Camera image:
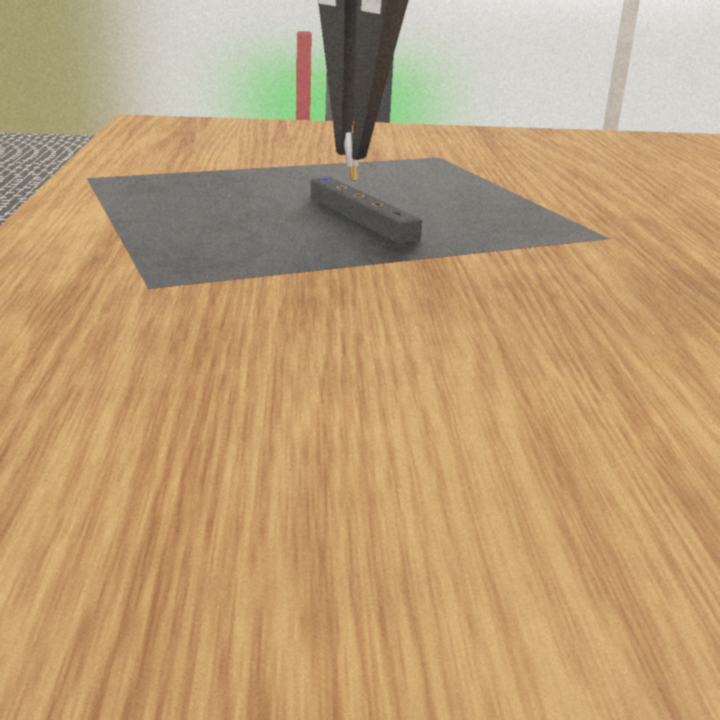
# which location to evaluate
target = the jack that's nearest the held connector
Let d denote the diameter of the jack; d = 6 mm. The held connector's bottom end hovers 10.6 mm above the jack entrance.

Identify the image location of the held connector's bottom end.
[354, 180]
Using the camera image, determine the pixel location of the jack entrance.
[359, 195]
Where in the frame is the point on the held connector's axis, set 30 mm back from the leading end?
[350, 139]
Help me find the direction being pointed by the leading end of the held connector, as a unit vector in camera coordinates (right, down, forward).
[0.08, 0.94, 0.33]
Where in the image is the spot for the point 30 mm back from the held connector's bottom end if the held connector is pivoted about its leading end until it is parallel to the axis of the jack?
[355, 139]
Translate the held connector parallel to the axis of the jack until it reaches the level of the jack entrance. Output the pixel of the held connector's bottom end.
[353, 194]
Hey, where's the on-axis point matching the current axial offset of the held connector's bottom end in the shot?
[359, 181]
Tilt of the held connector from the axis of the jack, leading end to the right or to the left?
Right
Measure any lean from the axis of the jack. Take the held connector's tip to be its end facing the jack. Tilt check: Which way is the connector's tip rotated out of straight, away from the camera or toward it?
The tip is rotated 7° toward the camera.
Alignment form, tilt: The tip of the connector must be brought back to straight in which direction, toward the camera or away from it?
The tip must be brought back 7° away from the camera.
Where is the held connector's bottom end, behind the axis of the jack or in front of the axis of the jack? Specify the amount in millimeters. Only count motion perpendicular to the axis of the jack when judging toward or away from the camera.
Can't tell exactly from this view: probably between 4.0 mm in front and 9.0 mm behind. A closer look or another angle would help.
